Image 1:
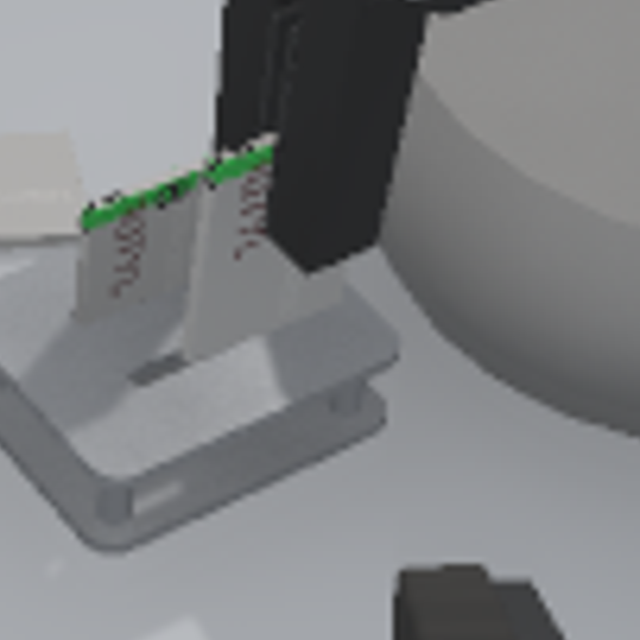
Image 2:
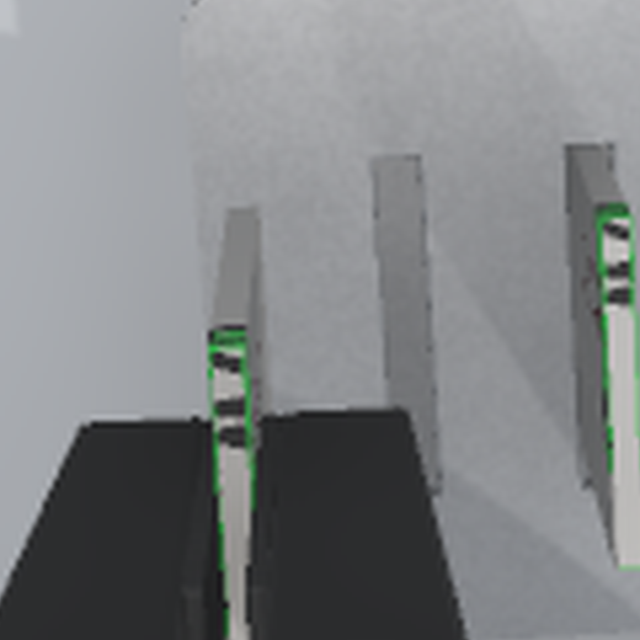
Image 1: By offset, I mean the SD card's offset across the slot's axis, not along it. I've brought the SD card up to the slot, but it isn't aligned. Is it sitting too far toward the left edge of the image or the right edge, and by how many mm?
The right edge, 6 mm

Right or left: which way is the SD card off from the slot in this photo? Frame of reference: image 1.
It's off to the right.

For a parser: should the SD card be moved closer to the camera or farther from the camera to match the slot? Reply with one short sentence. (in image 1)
It should be moved farther from the camera.

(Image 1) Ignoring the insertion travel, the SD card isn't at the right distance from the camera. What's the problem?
It's too close to the camera.

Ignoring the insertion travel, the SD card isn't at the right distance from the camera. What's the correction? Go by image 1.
Move it farther from the camera.
